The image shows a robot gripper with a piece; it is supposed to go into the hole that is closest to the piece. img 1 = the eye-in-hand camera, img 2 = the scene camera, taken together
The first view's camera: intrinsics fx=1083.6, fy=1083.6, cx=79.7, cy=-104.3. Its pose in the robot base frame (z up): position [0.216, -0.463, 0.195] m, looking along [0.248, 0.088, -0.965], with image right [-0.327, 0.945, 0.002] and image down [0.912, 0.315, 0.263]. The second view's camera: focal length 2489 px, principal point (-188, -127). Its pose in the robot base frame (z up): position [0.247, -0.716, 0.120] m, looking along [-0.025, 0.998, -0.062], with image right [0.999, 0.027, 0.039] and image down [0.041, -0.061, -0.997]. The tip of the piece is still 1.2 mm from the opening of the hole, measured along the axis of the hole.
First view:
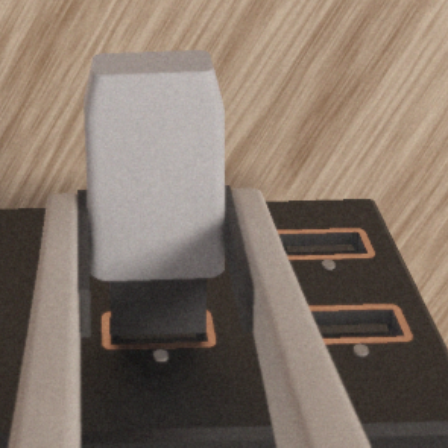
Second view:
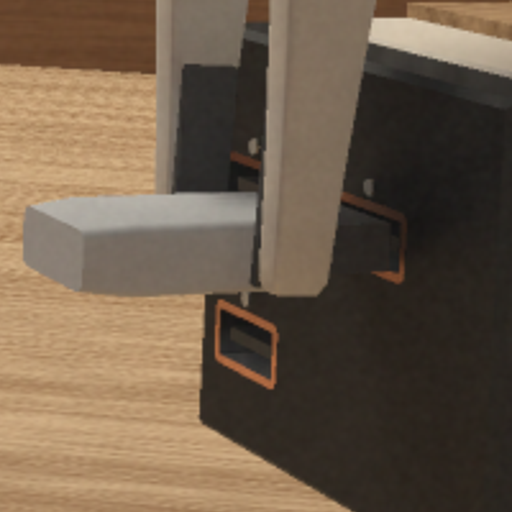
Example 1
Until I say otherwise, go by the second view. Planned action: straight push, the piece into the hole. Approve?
Yes. It's lined up and straight, so push it straight in.
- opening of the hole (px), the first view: (157, 329)
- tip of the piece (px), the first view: (157, 322)
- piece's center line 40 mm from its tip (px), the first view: (152, 65)
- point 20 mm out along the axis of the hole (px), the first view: (156, 206)
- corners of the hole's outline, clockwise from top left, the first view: (108, 316), (203, 314), (208, 342), (110, 344)
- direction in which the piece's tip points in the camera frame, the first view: [0.04, 0.96, 0.26]
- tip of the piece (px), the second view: (359, 235)
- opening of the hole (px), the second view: (368, 236)
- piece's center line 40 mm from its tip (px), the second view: (56, 248)
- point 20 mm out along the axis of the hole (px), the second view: (219, 241)
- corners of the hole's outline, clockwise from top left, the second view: (338, 198), (401, 222), (398, 274), (336, 249)
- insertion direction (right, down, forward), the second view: [0.94, 0.02, 0.33]
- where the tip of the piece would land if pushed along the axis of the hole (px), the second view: (368, 235)
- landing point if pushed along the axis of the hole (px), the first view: (157, 329)
